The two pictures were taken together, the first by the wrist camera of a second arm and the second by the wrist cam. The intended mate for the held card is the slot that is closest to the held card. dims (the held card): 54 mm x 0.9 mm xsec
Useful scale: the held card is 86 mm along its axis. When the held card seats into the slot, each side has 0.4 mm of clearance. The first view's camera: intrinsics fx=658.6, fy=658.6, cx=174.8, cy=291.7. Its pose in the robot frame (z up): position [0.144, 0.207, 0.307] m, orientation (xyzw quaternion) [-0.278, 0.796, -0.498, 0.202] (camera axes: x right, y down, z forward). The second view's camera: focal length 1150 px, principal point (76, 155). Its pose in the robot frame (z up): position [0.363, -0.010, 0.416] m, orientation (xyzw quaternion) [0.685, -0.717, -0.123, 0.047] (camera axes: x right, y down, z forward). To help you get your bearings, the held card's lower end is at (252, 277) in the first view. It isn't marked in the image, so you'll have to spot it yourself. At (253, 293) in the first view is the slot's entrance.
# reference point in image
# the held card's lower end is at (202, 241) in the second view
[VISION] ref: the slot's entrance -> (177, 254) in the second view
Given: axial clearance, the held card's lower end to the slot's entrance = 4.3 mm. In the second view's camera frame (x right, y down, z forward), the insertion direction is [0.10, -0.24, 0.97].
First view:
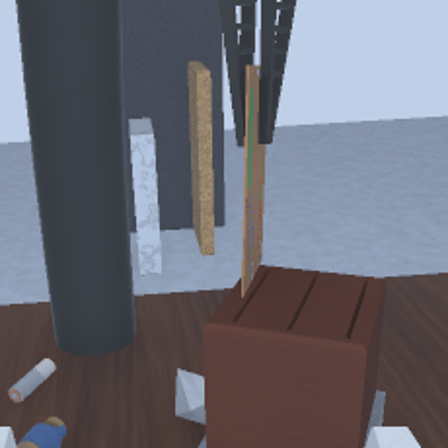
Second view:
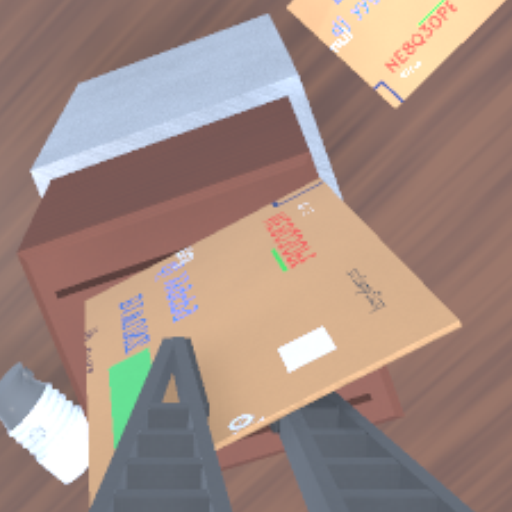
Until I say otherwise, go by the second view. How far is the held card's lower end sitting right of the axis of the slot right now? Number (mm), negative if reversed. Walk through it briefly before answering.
Tip at (202, 241), slot at (177, 254)
Gap along the axis ≈ 4.3 mm
Pushed straight in, it lands at (202, 235)
Its miss has a component of 23.9 px right
Scale that way ≈ 4.83 px/mm
Offset = 23.9 / 4.83 = 4.9 mm
=> 4.9

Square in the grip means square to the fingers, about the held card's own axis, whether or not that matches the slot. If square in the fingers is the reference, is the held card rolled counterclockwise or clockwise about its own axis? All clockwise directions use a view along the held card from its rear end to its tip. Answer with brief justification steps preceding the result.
Across its tip, its midline runs from (91, 299) to (314, 182)
Square in the fingers, that would run from (76, 241) to (328, 241)
So it's rolled about 29° counterclockwise
=> Counterclockwise

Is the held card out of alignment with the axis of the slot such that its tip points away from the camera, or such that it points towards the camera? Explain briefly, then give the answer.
Tip at (202, 241)
50 mm back along its center line: (235, 325)
If it were straight, that would be at (203, 338)
The difference has a component of 14.0 px towards the camera
At about 5.79 px/mm, that's 14.0 / 5.79 = 2.4 mm
Its rear end leans asin(2.4 / 50) = 3° that way, so its tip points away from the camera
=> Away

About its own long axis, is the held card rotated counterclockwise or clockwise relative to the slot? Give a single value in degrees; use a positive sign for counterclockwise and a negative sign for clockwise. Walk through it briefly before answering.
Across its tip, its midline runs from (91, 299) to (314, 182)
Matched to the slot, that would run from (84, 285) to (321, 197)
So it's rolled about 7° counterclockwise
=> 7

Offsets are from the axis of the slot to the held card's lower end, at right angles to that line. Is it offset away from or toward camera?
Toward

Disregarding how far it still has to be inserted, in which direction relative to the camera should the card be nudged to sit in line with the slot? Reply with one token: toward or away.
away

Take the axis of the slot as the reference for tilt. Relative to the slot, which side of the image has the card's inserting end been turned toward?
Left

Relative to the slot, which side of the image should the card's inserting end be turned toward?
Right
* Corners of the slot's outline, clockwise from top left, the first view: (267, 269), (271, 269), (236, 321), (232, 321)
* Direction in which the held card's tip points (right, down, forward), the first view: [0.01, 0.95, 0.32]
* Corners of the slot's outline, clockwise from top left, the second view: (57, 290), (299, 209), (302, 216), (60, 297)
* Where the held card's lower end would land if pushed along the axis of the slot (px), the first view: (252, 286)

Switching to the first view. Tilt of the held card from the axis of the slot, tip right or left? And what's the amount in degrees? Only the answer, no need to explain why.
Left, 1 degree

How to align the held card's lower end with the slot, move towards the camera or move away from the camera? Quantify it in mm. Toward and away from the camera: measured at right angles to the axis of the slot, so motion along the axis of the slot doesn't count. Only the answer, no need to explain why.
Towards, 6.6 mm
